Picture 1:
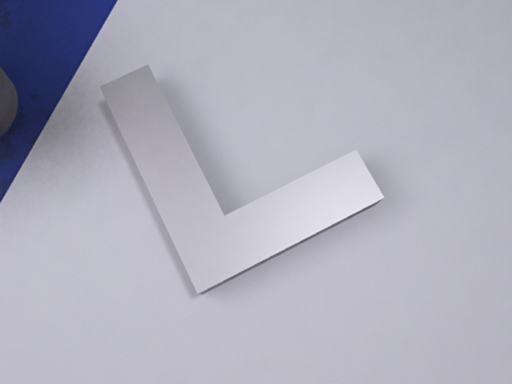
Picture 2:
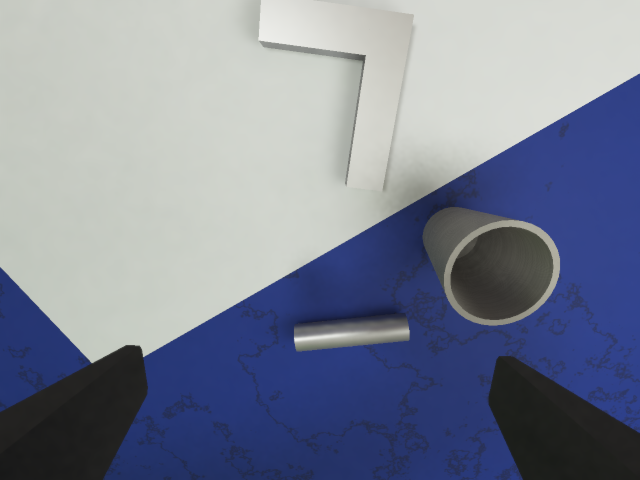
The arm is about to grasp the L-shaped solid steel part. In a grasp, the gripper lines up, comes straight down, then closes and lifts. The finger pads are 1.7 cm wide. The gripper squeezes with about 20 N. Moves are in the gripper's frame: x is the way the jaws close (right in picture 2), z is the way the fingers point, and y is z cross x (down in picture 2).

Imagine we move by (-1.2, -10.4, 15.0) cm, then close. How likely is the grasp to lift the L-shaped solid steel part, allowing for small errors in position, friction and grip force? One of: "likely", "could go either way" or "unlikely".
unlikely

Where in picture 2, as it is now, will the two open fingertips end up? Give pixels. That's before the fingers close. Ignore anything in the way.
(224, 73) and (391, 77)

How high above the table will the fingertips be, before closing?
1.1 cm

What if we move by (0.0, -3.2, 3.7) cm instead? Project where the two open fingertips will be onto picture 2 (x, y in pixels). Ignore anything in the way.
(183, 233) and (461, 241)

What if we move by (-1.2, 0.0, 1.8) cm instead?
(137, 334) and (435, 342)
